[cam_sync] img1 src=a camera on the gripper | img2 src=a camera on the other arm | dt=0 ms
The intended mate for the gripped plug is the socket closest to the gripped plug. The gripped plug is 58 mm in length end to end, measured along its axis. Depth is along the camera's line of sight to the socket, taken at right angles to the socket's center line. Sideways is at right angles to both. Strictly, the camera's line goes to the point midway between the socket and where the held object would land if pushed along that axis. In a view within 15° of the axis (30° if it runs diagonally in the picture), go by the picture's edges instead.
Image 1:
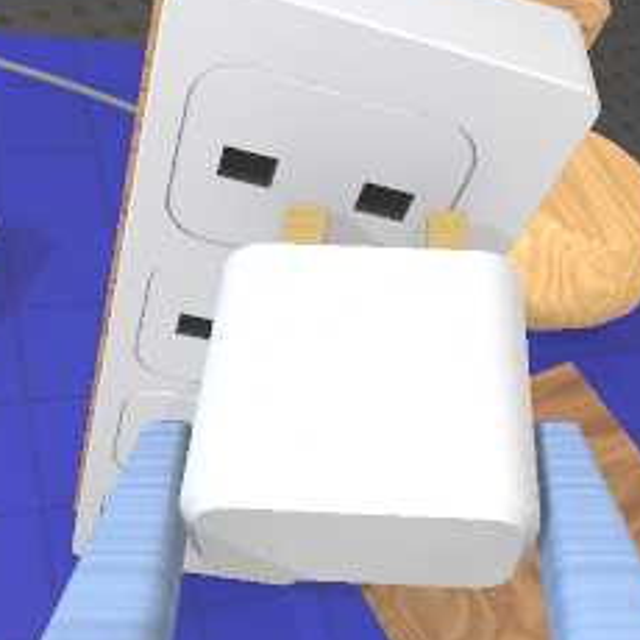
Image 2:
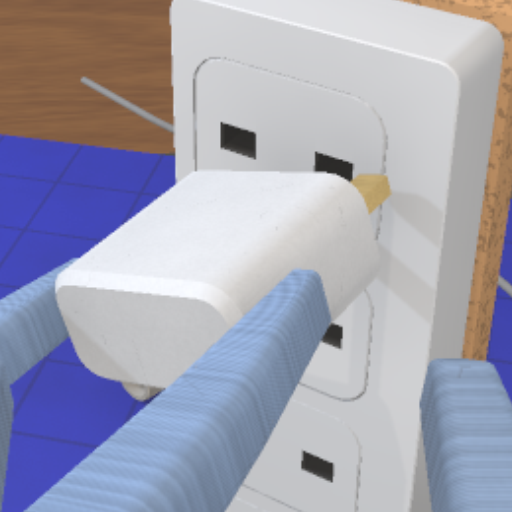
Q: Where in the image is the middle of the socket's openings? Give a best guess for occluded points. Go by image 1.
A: (317, 185)

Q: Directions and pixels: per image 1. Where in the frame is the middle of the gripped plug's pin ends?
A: (376, 214)

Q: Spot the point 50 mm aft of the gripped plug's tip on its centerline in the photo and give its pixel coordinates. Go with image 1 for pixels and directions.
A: (361, 493)

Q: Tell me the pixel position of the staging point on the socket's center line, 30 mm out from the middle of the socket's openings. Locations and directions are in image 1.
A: (309, 334)

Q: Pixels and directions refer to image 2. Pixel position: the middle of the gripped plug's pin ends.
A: (328, 181)

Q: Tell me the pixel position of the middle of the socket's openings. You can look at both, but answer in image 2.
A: (284, 155)

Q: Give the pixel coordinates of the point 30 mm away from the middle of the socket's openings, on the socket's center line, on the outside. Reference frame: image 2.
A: (200, 226)

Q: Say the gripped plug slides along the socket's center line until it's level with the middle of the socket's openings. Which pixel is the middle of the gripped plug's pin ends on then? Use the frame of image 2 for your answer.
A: (330, 179)

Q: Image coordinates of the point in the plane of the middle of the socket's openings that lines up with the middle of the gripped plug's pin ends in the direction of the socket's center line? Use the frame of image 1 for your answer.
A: (376, 211)

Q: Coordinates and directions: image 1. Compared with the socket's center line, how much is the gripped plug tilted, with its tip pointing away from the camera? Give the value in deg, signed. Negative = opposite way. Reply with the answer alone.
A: -1.0

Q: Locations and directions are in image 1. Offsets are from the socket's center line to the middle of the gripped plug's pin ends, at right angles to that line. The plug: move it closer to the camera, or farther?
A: Closer

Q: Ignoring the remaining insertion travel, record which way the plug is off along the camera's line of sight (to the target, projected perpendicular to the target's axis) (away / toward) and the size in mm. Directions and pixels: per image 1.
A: Away, 5.1 mm

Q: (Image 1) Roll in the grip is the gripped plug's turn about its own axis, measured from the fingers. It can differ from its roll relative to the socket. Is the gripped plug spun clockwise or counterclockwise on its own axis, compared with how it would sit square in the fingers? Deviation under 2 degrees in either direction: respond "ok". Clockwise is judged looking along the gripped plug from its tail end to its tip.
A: ok

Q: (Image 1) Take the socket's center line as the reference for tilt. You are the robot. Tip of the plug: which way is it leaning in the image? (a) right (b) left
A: a

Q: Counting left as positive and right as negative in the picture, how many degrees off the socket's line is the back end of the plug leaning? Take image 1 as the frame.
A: 2.6°

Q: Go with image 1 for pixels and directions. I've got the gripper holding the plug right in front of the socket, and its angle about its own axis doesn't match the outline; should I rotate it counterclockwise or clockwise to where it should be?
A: Rotate it 18.3° clockwise.

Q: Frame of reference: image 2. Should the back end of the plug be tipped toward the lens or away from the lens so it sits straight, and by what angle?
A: Toward the lens, 2.6°
